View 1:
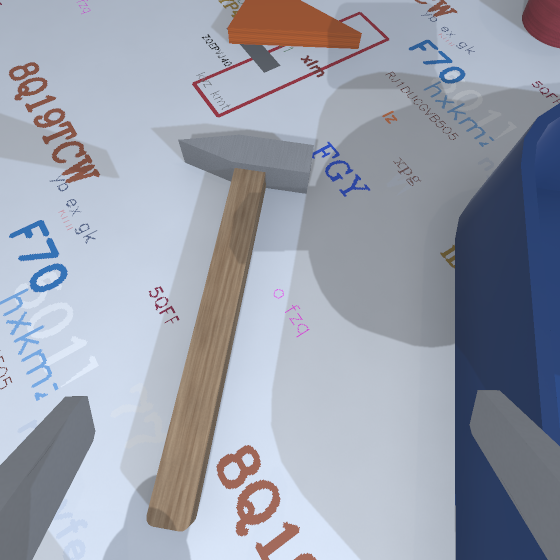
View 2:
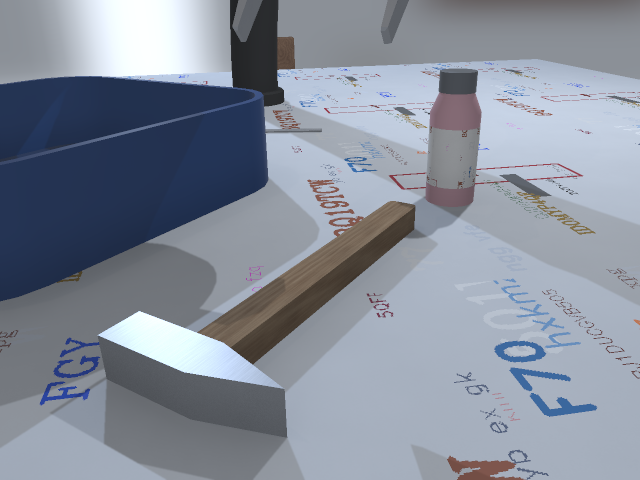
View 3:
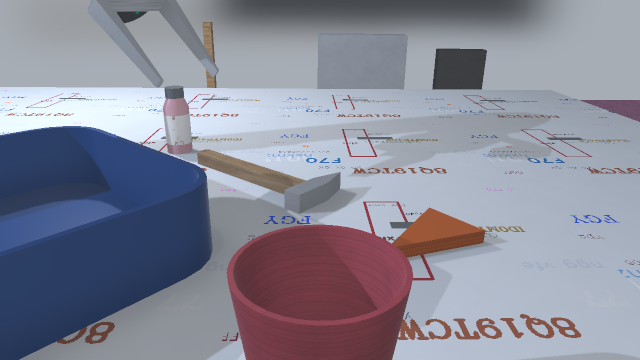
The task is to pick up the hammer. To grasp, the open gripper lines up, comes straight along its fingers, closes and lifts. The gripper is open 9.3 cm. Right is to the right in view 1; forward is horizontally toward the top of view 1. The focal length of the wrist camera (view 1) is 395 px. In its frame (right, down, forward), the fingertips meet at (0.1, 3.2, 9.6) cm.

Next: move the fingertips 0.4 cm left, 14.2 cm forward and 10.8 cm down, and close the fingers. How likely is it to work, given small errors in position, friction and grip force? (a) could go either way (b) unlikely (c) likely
b

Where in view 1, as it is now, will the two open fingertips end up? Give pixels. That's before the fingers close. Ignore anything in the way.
(198, 188) and (345, 188)

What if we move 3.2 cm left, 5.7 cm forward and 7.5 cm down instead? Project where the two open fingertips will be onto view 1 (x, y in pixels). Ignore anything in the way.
(112, 297) and (310, 295)

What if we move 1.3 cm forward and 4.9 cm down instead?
(153, 387) and (405, 383)

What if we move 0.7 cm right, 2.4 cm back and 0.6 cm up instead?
(89, 537) and (541, 527)

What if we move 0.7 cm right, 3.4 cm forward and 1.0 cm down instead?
(150, 295) and (460, 293)

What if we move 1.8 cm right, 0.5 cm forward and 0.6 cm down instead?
(173, 394) and (525, 389)

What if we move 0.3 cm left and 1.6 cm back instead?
(64, 488) and (473, 480)

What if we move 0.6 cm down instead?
(101, 415) and (462, 409)
